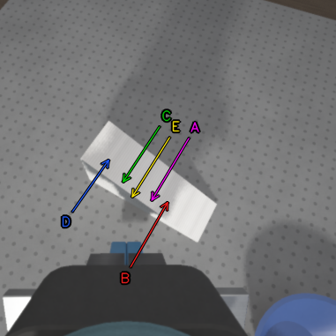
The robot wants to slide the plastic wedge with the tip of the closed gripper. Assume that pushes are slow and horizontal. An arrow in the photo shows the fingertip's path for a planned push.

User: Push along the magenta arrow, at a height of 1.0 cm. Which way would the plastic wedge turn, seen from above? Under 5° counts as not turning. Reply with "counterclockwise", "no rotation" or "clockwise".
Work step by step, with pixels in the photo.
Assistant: The push goes from [188, 138] to [151, 200].
In the photo, it goes mostly down.
The center of mass is at [137, 177].
The push's line passes right of the center of mass.
Pushing down, right of the center of mass, turns it clockwise.
Answer: clockwise
